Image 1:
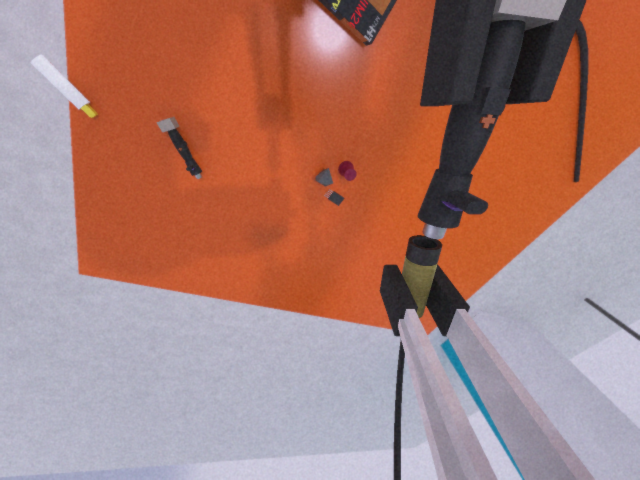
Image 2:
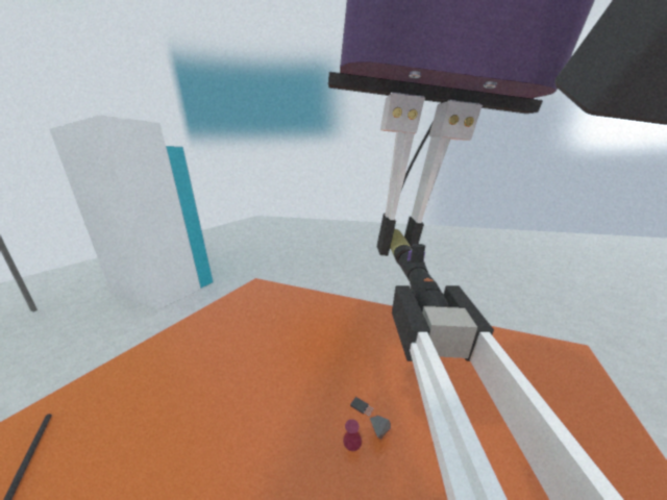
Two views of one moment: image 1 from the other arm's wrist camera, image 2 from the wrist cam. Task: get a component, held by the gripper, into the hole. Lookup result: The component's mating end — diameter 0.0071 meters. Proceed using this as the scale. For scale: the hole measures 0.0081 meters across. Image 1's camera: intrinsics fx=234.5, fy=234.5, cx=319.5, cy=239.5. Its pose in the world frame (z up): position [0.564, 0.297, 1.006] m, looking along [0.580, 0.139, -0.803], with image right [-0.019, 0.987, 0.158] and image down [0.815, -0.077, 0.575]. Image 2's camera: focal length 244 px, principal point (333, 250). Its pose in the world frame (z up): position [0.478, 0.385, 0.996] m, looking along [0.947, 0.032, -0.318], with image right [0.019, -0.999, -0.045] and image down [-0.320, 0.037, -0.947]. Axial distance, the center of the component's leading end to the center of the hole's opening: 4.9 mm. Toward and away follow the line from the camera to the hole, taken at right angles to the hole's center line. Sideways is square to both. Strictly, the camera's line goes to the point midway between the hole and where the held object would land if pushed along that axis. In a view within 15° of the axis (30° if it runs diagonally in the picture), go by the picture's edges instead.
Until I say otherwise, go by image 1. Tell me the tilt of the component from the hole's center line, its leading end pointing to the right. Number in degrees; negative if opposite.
-4

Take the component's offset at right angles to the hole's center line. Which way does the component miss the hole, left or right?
right

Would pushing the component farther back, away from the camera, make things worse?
No

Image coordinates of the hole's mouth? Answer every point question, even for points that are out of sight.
(425, 242)

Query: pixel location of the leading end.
(432, 234)

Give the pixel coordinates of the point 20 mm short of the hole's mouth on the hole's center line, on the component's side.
(437, 189)

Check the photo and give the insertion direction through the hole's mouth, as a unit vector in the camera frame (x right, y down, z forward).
[0.00, 0.88, 0.47]

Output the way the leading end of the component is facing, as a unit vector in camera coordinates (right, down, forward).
[-0.06, 0.87, 0.50]

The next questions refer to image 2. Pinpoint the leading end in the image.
(408, 256)

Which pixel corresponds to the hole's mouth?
(405, 258)

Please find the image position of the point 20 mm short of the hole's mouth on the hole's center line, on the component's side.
(415, 276)

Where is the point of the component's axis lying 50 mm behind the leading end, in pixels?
(436, 313)

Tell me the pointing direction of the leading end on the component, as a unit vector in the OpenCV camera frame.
[0.07, -0.41, 0.91]

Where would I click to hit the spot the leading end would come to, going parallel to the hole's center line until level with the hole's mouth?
(406, 253)

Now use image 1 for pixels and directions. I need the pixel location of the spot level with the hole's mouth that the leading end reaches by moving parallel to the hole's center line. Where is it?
(429, 246)

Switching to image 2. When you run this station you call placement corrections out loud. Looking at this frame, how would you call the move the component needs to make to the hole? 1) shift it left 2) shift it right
1

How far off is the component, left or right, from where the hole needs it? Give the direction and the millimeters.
2.0 mm right
